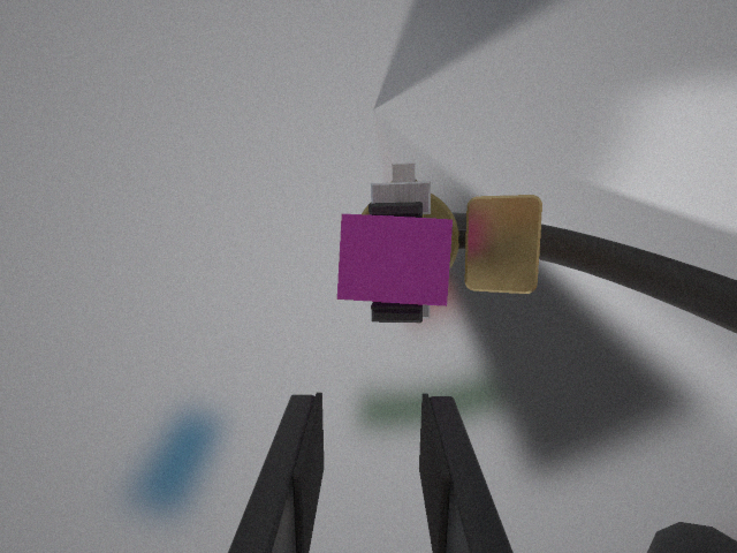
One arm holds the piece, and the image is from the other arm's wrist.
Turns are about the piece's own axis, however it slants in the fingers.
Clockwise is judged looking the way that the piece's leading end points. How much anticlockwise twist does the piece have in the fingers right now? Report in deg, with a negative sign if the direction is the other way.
4

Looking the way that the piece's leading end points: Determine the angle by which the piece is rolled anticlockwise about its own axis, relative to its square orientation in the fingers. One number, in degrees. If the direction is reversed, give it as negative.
4

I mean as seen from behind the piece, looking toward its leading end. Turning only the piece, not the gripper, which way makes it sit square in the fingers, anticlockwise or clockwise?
clockwise
